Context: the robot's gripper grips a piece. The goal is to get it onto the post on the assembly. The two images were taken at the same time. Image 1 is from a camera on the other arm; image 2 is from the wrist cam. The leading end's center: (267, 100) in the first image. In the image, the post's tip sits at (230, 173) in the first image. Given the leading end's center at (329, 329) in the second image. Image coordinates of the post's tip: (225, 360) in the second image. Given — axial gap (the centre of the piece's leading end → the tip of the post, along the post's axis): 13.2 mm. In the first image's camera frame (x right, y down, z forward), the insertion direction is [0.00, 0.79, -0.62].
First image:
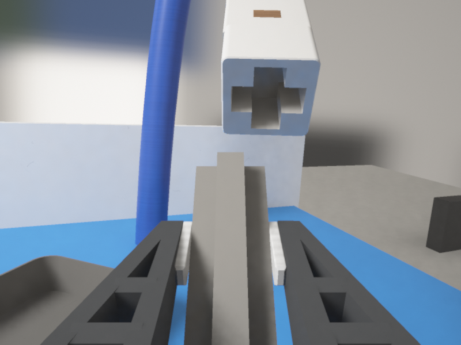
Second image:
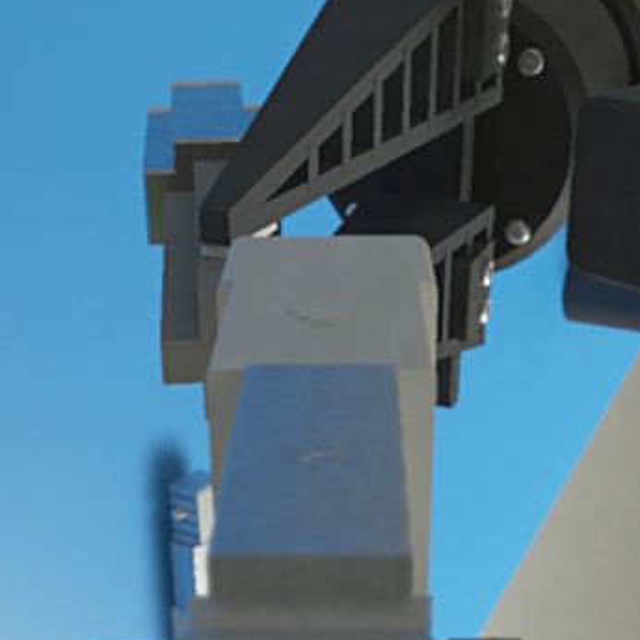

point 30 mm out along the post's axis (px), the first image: (230, 92)
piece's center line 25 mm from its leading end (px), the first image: (264, 50)
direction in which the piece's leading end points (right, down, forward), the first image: [-0.04, 0.71, -0.71]
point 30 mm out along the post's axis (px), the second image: (234, 472)
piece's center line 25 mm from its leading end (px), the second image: (325, 417)
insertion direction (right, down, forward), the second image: [-0.10, -0.49, 0.87]
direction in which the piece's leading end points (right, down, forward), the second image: [0.02, -0.46, 0.89]
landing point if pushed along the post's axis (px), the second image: (318, 290)
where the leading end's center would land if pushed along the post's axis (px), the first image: (271, 140)

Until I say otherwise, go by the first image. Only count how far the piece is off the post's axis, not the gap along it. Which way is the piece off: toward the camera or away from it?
Toward the camera, 11.4 mm.

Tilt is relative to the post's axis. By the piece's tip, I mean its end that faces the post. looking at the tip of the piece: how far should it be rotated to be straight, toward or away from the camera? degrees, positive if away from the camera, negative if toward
+7°

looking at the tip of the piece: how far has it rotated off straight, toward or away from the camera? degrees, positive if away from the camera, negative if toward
-7°

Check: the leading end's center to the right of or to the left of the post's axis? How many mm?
right, 9.7 mm

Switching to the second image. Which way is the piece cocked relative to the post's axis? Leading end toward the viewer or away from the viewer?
away
